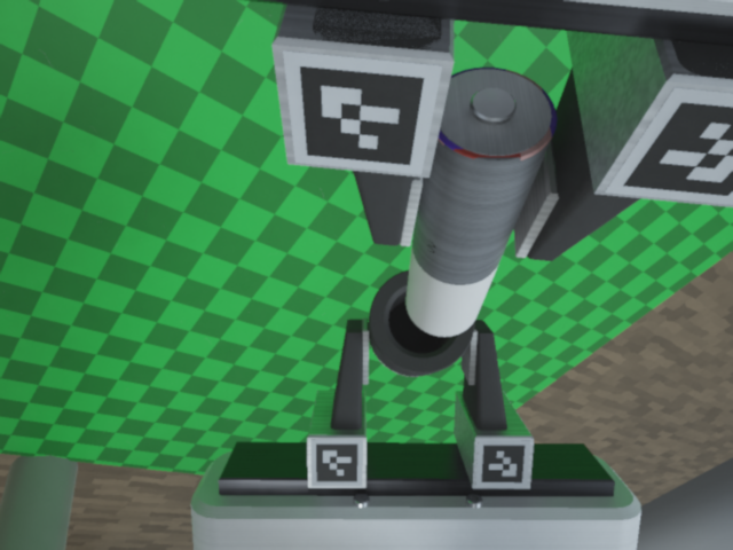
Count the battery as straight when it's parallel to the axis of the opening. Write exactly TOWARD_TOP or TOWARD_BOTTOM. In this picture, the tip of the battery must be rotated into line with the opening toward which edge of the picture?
TOWARD_TOP
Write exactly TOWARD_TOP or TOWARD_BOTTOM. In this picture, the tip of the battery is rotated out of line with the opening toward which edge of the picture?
TOWARD_BOTTOM
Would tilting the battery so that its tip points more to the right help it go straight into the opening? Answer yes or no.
no
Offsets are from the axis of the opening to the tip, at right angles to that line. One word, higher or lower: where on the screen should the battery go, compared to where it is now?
lower
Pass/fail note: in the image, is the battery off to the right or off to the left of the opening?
Off to the right
